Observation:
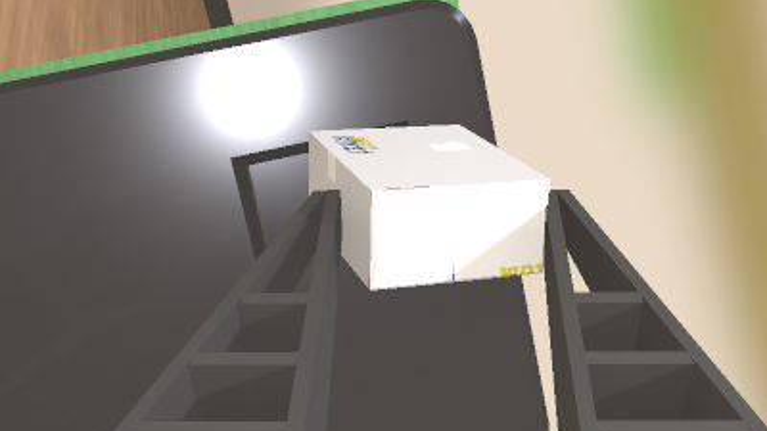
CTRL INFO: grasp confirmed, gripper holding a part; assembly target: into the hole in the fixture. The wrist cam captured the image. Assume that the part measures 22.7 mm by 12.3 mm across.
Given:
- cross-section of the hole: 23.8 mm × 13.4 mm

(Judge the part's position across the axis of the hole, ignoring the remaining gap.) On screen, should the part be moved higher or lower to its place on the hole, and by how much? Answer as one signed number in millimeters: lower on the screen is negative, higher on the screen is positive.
-4.9 mm
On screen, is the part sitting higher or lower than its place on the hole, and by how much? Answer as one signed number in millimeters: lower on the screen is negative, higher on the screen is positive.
+4.9 mm
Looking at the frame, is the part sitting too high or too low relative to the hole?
Too high
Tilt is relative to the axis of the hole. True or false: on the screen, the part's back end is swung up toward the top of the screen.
False
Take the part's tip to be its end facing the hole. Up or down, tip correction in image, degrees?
Down 8°
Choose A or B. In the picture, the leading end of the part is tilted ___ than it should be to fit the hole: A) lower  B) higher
B
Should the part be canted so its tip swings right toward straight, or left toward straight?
Right
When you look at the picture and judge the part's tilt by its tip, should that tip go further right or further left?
The tip should go further right.
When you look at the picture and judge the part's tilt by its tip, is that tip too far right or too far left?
The tip is too far left.
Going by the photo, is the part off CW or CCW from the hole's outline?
It's off 12° CW.
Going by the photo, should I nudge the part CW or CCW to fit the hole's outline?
Nudge it 12° CCW.
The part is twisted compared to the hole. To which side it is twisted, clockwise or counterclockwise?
Clockwise
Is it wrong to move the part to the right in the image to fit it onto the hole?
Yes
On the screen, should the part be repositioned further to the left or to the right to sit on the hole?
It should be repositioned further to the left.
